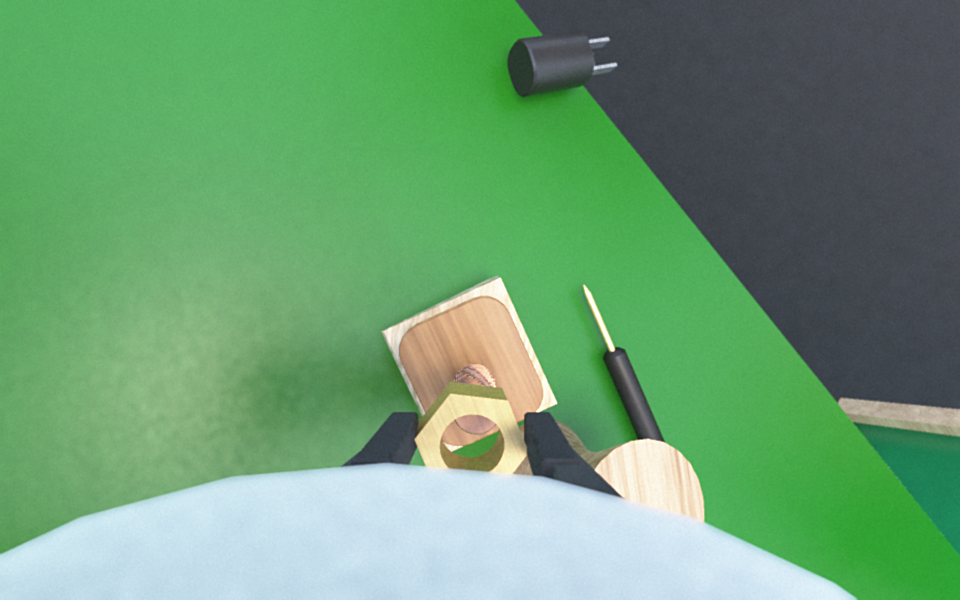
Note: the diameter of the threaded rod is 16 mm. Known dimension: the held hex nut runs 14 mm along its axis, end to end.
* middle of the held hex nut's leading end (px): (469, 428)
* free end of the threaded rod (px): (476, 411)
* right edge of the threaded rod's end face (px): (499, 410)
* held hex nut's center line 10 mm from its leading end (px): (471, 441)
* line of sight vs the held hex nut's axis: 19°
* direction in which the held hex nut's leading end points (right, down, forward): [-0.07, -0.09, 0.99]
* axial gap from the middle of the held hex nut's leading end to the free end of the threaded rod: 1.87 cm
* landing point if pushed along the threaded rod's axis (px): (469, 408)
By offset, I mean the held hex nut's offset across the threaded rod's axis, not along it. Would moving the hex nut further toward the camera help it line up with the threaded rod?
No
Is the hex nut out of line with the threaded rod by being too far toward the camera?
Yes
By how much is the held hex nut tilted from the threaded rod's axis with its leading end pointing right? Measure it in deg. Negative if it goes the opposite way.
-2
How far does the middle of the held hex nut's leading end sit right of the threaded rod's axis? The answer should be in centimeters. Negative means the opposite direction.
-0.24
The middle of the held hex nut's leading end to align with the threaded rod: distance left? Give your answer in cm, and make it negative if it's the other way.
-0.24
